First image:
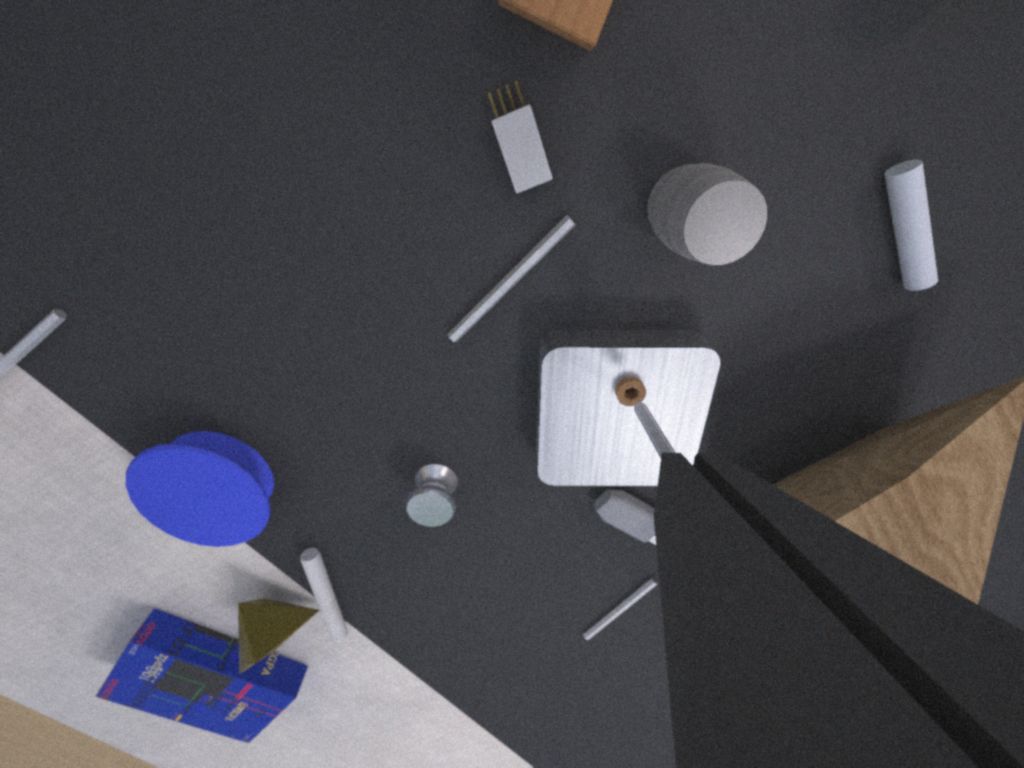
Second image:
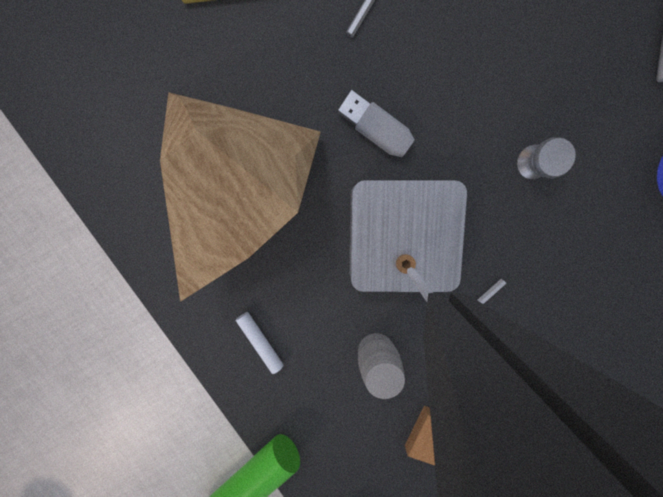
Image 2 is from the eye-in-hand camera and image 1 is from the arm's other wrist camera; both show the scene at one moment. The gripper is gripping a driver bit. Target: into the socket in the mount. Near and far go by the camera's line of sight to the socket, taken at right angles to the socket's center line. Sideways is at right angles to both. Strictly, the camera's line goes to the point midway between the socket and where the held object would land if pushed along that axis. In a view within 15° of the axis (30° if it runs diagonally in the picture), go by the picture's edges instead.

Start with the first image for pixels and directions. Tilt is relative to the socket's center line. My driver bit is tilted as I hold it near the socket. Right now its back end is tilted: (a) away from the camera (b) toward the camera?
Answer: b
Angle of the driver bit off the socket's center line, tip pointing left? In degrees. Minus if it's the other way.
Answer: 3.0
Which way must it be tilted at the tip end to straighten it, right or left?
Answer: right
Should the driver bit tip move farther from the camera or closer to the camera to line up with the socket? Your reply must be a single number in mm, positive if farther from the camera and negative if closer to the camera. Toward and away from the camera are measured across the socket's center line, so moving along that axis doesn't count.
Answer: 1.0
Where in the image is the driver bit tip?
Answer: x=639, y=406
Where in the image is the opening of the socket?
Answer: x=631, y=394
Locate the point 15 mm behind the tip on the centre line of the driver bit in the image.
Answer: x=652, y=428
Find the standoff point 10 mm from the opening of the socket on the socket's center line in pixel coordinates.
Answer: x=638, y=410
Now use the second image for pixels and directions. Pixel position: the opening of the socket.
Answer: x=406, y=264
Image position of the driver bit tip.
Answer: x=410, y=270
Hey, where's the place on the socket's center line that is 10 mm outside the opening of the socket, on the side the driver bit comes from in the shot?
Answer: x=411, y=268
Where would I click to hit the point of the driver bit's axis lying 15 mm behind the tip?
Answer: x=419, y=283
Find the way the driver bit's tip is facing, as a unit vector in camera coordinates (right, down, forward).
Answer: [-0.01, -0.30, 0.95]
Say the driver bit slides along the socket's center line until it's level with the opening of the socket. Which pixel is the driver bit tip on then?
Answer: x=405, y=266
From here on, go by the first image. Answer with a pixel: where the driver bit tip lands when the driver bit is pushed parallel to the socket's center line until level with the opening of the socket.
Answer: x=632, y=391
